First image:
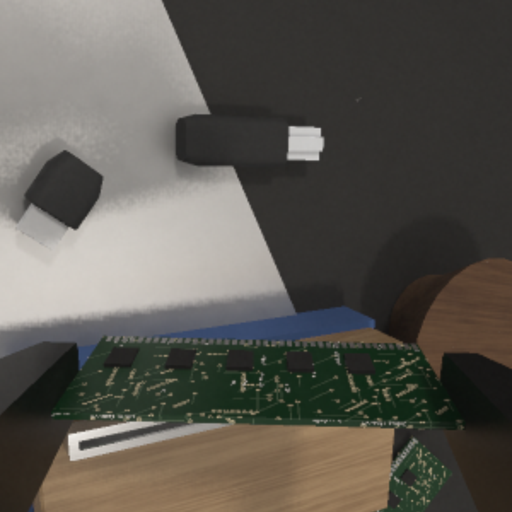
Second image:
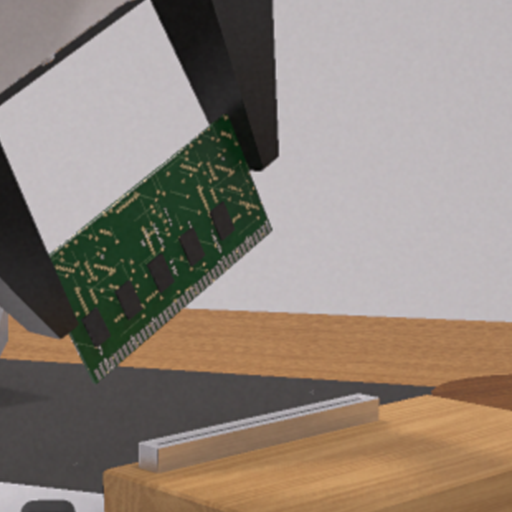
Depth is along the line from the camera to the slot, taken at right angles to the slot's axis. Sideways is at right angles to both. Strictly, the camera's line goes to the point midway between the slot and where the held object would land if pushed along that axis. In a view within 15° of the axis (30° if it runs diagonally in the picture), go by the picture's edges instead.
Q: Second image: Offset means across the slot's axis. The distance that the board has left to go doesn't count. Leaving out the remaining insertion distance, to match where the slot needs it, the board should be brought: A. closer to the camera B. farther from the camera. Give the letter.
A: A

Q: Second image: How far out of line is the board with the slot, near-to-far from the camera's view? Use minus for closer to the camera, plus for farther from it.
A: +26 mm

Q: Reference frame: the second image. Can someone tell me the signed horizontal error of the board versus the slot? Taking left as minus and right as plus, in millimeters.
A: -23 mm

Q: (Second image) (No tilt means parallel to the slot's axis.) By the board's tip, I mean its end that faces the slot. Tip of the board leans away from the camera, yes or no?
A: Yes

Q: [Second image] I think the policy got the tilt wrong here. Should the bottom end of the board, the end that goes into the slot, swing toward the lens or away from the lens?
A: toward

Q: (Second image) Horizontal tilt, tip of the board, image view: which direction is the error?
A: Right

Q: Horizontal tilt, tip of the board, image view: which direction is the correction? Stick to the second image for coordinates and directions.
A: Left

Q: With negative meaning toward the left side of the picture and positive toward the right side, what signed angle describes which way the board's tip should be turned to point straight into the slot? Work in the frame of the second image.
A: -20°
